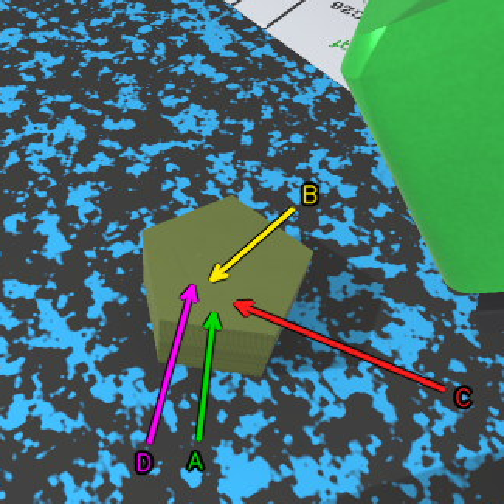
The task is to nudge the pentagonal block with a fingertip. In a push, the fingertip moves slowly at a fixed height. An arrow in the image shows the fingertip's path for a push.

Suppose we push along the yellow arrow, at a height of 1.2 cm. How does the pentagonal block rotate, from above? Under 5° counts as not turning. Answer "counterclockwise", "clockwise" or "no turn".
counterclockwise
